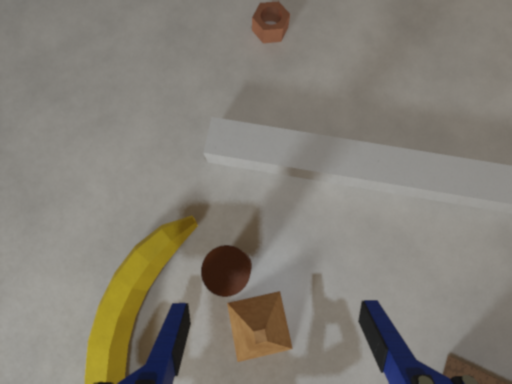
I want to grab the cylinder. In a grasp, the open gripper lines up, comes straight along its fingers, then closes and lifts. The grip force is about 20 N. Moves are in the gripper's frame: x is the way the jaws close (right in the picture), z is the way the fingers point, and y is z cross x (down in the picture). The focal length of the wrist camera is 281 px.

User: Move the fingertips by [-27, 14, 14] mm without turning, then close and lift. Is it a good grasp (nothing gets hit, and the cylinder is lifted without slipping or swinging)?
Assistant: No.

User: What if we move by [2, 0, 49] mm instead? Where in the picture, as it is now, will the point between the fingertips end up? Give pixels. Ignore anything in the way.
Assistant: [273, 254]

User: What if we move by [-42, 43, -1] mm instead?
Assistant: [195, 376]

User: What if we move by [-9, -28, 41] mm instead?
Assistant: [254, 221]

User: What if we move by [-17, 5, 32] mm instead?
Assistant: [241, 278]

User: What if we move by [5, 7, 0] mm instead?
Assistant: [284, 322]

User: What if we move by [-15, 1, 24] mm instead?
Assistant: [245, 281]

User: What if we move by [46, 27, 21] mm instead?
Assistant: [348, 318]
